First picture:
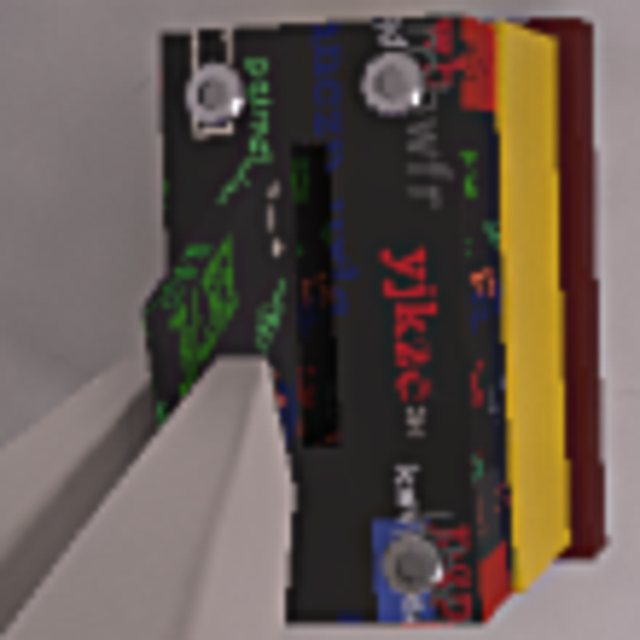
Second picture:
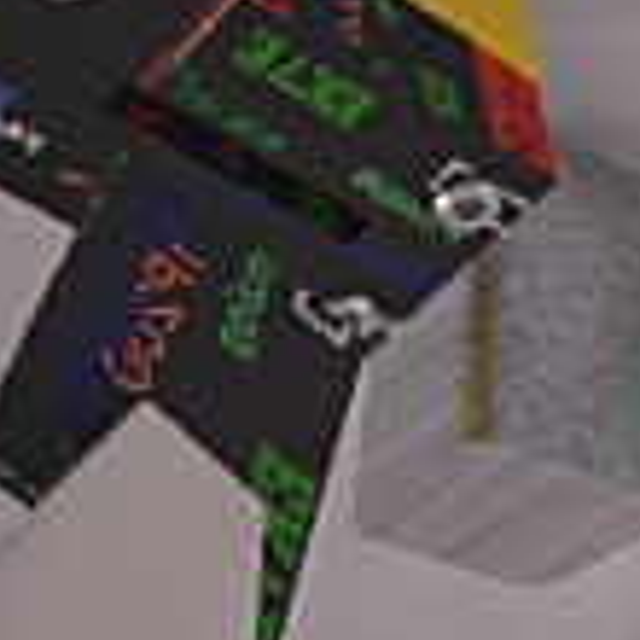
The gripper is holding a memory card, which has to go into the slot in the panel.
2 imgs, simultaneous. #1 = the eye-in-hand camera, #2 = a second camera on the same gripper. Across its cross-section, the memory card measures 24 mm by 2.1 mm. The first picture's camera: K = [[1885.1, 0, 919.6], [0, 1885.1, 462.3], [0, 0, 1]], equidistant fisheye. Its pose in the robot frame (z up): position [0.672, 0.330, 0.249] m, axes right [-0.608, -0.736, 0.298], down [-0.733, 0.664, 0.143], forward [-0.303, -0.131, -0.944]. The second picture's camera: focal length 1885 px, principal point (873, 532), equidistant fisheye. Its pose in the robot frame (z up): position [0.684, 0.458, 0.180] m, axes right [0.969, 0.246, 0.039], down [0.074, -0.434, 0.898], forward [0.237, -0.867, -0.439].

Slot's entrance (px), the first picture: (315, 296)
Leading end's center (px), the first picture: (274, 308)
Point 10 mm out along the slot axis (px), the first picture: (275, 305)
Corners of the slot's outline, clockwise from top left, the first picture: (291, 143), (329, 141), (341, 447), (303, 448)
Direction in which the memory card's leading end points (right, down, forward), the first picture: [-0.13, -0.42, 0.90]
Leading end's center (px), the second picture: (244, 252)
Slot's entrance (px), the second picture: (240, 166)
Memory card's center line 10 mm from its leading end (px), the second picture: (208, 338)
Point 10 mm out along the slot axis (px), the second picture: (246, 252)
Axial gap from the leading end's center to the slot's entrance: 10 mm
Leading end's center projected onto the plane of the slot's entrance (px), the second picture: (238, 164)
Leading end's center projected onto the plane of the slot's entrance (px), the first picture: (314, 299)
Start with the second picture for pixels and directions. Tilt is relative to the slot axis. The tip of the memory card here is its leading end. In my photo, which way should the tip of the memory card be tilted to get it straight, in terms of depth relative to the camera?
Toward the camera
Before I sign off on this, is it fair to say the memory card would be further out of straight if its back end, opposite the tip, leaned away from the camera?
No
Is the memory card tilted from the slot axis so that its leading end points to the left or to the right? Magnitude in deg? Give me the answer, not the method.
Right, 17.1 deg
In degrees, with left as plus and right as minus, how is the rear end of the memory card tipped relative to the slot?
+17.1°
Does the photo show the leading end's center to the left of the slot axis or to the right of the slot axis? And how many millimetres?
0 mm
